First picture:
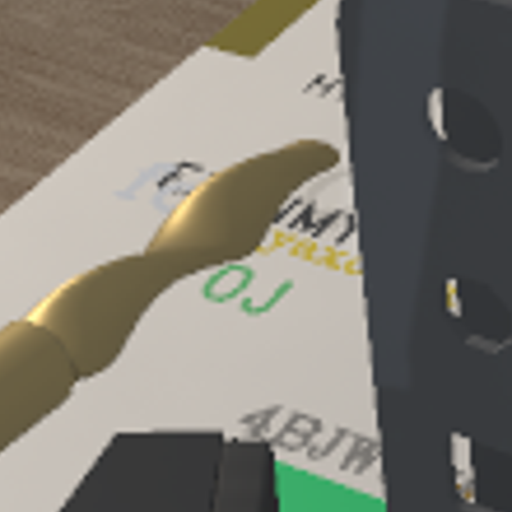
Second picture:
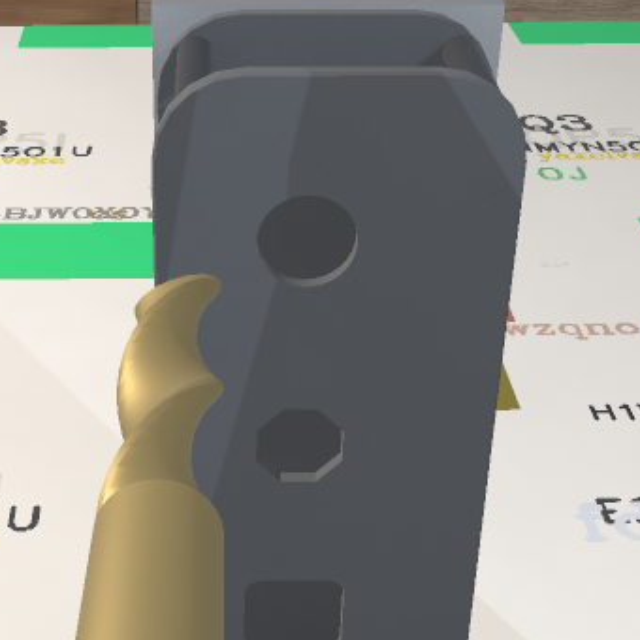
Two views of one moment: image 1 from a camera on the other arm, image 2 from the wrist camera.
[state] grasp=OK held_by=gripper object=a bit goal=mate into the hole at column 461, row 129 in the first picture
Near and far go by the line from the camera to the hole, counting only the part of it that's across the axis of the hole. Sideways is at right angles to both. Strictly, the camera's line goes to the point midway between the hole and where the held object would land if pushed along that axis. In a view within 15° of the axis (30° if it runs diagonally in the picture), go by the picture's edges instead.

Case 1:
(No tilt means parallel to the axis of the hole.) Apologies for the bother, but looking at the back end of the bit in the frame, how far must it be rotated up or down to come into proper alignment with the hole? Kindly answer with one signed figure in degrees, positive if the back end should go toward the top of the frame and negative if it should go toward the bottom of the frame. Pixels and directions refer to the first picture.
-4°
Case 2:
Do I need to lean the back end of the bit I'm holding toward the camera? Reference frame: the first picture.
No.
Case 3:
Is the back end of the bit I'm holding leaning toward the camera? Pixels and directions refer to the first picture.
Yes.
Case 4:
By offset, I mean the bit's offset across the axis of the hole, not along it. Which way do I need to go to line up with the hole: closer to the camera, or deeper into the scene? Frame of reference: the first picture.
Closer to the camera.
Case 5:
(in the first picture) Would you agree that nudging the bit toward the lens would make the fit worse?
No
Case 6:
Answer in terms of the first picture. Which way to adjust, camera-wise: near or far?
Near.
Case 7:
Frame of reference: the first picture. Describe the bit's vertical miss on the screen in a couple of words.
Too far up
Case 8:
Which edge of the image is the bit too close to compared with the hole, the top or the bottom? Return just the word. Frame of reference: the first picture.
top
